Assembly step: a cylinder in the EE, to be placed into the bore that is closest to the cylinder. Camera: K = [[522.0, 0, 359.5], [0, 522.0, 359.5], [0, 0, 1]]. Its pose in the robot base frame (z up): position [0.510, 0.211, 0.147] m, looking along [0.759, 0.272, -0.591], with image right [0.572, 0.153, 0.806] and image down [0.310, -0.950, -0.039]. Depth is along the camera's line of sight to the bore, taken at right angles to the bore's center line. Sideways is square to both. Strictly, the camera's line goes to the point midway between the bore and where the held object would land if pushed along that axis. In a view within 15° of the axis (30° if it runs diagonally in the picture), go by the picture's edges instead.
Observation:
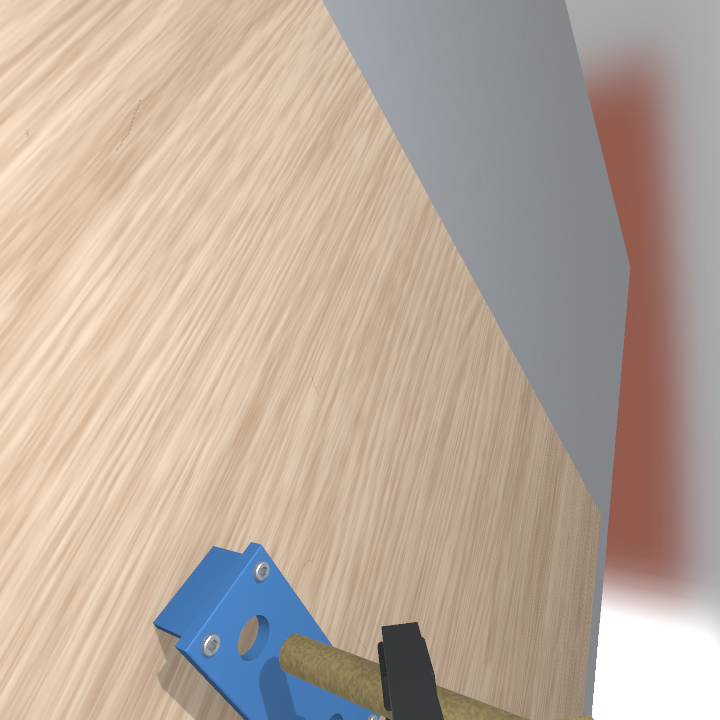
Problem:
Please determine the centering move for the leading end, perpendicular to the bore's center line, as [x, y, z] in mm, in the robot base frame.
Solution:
[-2.6, 0.8, 0.0]

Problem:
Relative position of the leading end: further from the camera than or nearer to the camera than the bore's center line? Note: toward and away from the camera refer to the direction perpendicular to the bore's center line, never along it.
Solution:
further

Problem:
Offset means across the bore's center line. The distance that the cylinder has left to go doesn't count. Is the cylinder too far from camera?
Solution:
Yes

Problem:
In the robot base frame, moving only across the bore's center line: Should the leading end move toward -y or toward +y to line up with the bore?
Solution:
+y

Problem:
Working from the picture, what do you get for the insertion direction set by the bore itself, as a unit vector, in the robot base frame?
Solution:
[0.00, 0.00, -1.00]

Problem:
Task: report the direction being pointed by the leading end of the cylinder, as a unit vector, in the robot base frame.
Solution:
[0.08, -0.02, -1.00]

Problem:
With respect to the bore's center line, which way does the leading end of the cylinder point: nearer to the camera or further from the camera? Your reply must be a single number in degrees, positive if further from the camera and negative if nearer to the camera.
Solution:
+5

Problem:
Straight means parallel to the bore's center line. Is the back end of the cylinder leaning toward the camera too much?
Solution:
Yes
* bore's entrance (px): [254, 637]
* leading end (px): [290, 652]
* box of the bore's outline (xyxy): [237, 615, 269, 660]
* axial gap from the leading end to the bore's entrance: 13 mm
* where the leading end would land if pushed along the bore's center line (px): [259, 639]
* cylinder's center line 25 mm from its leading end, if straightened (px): [358, 679]
